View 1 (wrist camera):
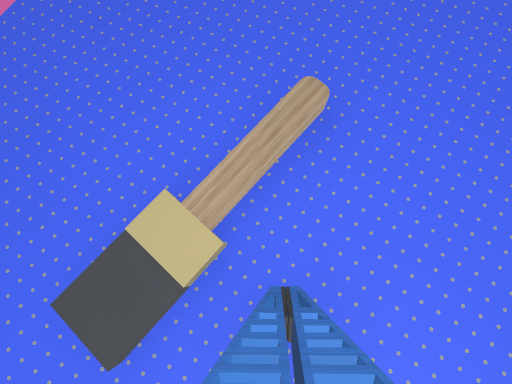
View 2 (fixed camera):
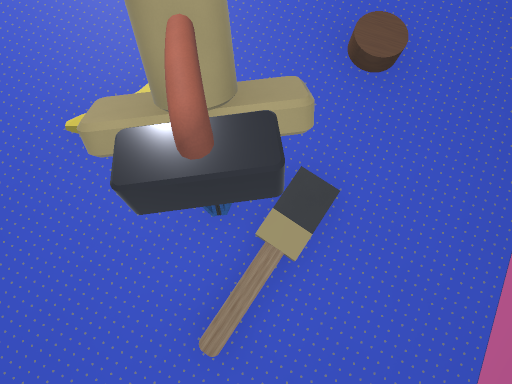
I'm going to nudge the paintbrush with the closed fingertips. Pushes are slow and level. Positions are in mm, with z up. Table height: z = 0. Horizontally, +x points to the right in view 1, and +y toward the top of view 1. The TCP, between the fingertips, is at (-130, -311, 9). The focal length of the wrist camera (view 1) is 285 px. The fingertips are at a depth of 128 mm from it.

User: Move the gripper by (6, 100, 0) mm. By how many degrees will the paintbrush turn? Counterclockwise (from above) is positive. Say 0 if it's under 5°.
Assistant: 11

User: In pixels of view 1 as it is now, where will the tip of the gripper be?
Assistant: (290, 101)

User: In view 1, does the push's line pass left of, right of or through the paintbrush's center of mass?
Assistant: Right of it
